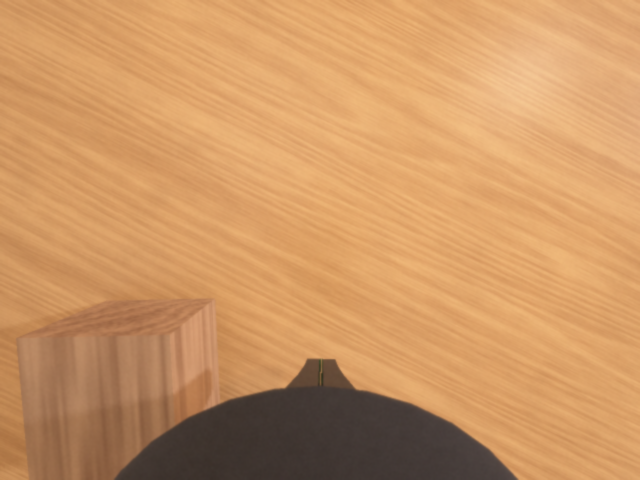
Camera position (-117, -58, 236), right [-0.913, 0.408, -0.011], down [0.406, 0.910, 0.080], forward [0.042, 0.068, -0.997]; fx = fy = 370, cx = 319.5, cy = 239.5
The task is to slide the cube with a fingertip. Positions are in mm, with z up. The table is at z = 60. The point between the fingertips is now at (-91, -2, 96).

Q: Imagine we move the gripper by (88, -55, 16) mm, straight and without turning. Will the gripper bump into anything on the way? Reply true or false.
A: true

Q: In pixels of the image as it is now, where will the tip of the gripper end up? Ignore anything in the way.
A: (24, 346)

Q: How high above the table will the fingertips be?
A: 53 mm
